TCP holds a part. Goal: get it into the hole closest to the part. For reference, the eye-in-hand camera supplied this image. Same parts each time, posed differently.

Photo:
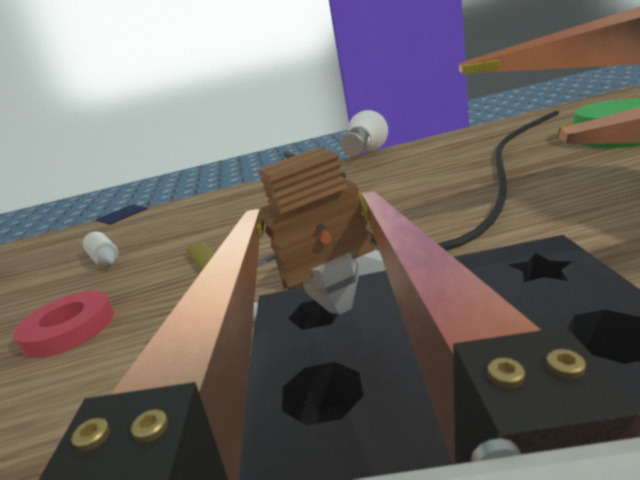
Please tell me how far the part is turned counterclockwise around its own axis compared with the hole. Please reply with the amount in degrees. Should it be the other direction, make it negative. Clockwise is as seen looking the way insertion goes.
17

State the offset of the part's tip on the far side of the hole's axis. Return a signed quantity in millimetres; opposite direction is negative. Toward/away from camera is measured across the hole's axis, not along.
-9.8

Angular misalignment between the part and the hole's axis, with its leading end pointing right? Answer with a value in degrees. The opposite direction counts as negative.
5

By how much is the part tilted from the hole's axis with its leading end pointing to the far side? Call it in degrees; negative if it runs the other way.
-2

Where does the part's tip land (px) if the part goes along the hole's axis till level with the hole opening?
[344, 319]

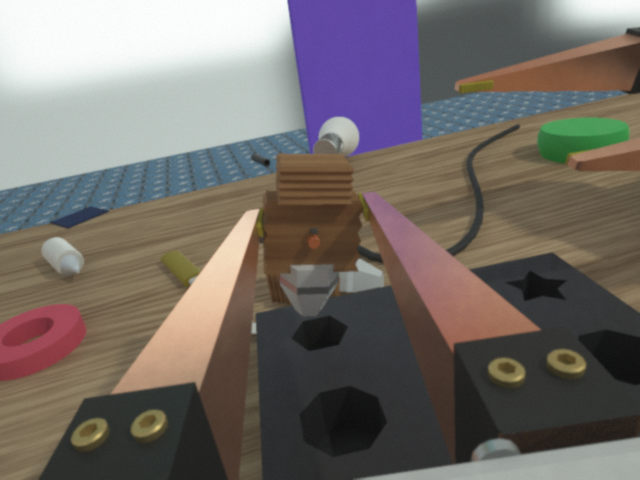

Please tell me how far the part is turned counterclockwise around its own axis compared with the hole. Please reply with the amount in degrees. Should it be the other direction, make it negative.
-1

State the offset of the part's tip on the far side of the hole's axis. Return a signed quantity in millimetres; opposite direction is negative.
-0.2

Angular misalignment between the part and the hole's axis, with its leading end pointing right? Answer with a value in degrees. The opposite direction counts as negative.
-10

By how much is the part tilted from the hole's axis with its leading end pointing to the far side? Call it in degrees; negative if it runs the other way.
-1

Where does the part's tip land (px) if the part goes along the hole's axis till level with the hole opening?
[312, 334]

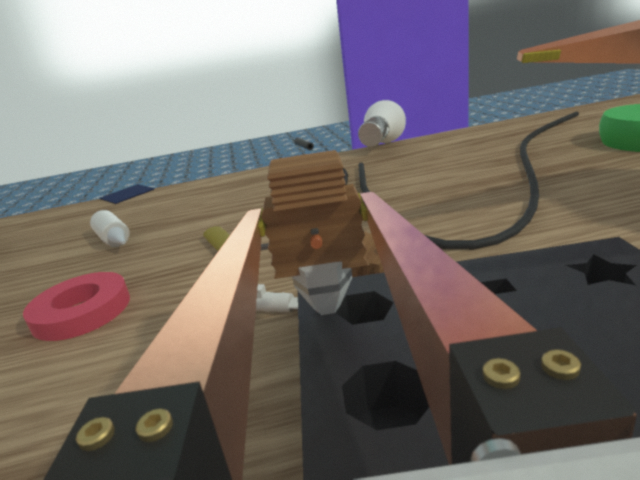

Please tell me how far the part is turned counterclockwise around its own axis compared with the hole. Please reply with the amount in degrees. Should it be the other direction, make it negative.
0

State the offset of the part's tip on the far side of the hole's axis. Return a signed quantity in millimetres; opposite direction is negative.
2.8

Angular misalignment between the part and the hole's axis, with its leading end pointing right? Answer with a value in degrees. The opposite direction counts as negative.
0

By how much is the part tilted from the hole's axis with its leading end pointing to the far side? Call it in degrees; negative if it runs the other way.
0

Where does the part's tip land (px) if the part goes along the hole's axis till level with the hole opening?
[327, 308]

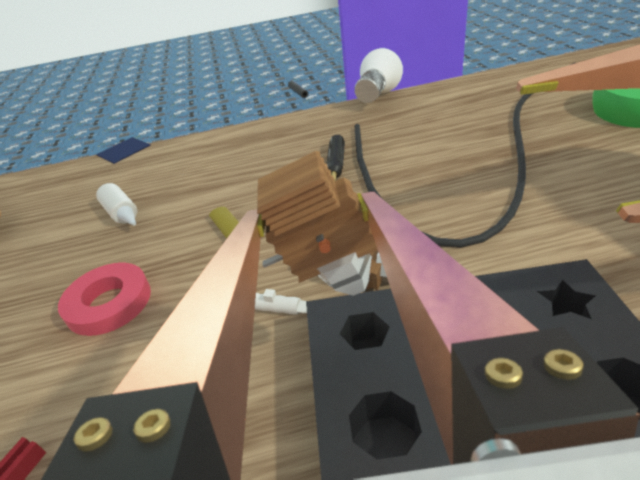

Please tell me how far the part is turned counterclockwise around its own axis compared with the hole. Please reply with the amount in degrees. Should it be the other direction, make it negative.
0

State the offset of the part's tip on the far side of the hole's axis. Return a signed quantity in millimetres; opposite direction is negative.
-1.4

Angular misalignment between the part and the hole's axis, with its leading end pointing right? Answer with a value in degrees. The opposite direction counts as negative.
19

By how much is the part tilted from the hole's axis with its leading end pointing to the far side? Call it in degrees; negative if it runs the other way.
4

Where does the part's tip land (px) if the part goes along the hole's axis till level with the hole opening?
[361, 332]
